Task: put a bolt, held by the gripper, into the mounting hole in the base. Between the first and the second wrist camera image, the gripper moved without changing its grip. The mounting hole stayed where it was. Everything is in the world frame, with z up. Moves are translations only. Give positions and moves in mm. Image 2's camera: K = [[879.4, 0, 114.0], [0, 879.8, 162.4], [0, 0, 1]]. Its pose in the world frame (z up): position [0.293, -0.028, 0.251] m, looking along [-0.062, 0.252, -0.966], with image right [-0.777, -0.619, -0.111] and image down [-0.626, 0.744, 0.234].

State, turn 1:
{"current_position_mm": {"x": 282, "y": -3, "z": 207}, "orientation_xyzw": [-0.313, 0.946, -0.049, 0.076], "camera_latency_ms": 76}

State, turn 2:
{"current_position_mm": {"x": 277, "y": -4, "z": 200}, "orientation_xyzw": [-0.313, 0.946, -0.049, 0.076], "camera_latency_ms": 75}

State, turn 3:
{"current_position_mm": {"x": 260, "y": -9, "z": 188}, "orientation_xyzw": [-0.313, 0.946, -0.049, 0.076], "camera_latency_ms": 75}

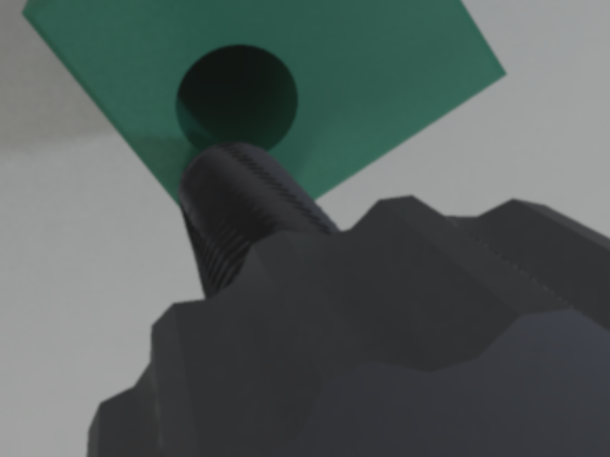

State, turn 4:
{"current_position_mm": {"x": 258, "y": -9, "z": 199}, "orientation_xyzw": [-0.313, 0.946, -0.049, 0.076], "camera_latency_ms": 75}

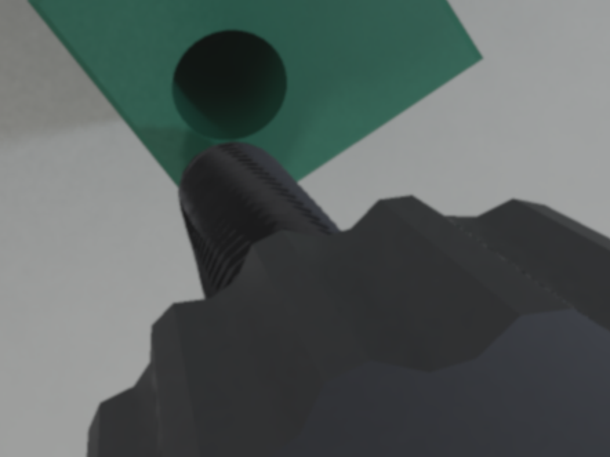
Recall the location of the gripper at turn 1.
{"x": 282, "y": -3, "z": 207}
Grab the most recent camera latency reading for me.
75 ms
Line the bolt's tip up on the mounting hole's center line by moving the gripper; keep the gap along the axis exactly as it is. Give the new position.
{"x": 268, "y": -22, "z": 201}
